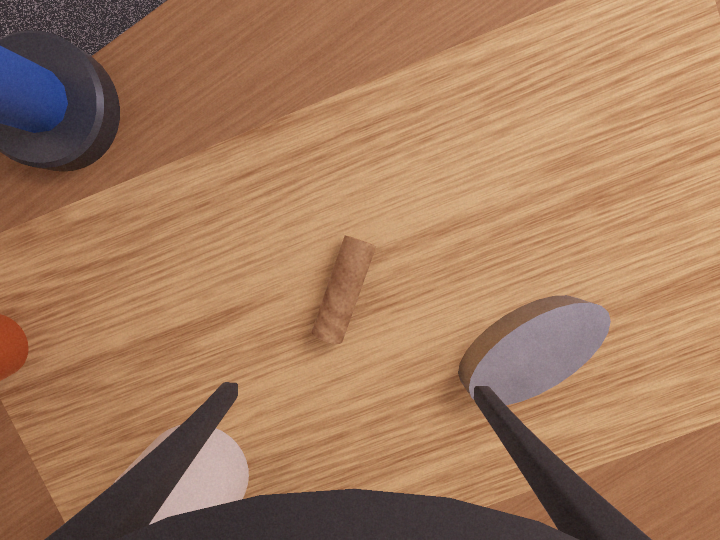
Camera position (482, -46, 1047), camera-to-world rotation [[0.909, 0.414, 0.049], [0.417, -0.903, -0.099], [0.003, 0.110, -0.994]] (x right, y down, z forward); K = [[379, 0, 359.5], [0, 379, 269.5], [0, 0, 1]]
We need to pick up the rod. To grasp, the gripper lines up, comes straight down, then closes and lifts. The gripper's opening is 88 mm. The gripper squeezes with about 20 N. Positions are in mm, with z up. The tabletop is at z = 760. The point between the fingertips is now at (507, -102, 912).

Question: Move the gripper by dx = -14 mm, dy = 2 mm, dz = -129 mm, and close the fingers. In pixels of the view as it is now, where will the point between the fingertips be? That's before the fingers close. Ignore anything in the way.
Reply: (340, 303)

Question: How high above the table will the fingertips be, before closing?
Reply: 22 mm

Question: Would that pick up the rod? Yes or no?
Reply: No

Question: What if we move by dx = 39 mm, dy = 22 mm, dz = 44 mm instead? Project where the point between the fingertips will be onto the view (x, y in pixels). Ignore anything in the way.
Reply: (528, 449)

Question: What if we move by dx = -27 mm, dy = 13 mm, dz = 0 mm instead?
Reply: (304, 332)
